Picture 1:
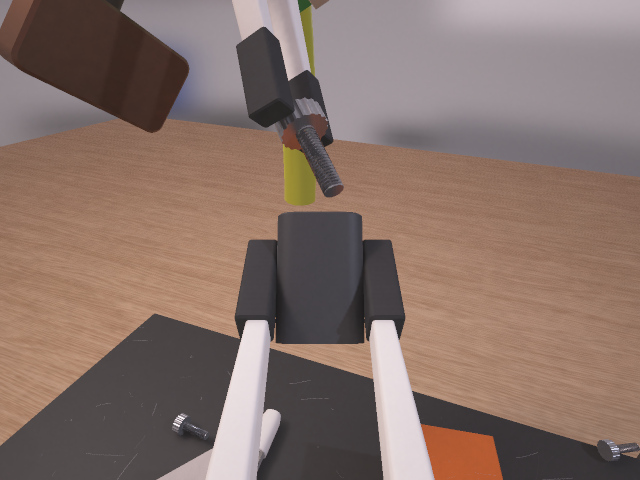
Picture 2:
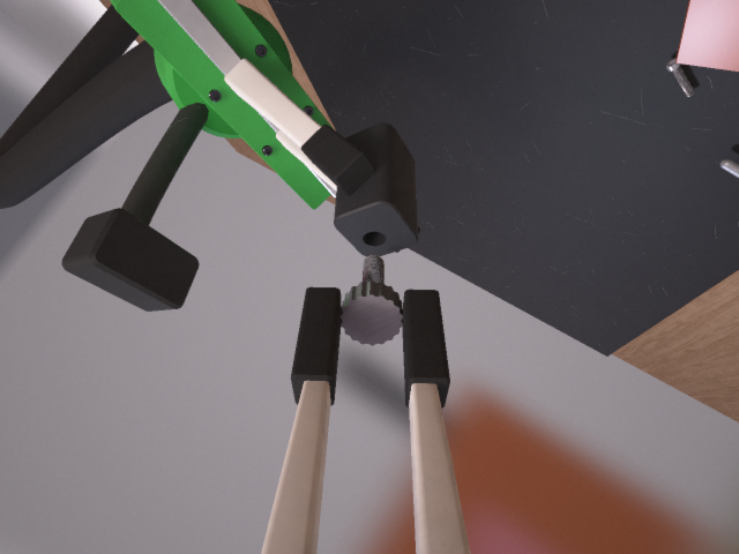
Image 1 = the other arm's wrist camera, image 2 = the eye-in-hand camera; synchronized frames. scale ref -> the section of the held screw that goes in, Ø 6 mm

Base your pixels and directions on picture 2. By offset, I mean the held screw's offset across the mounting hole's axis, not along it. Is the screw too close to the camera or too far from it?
Too far
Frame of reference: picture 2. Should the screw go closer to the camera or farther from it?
Closer
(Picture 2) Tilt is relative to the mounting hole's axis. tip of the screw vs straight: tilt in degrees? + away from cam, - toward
+26°
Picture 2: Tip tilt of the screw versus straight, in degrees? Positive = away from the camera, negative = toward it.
+26°
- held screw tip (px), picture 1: (334, 191)
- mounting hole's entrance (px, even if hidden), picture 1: (327, 218)
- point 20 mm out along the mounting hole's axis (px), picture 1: (327, 146)
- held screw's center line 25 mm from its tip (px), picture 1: (299, 121)
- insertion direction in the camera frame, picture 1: [0.00, 0.98, -0.18]
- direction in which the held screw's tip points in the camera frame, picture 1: [0.38, 0.85, -0.37]
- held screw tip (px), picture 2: (373, 263)
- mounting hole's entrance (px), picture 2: (374, 239)
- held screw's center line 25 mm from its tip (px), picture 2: (371, 316)
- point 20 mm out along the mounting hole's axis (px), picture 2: (373, 300)
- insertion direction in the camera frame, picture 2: [0.02, -0.84, 0.55]
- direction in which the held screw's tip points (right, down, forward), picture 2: [0.03, -0.51, 0.86]
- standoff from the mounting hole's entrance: 7.1 mm
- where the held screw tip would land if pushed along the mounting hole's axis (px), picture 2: (374, 243)
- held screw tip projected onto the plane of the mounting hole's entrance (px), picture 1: (334, 217)
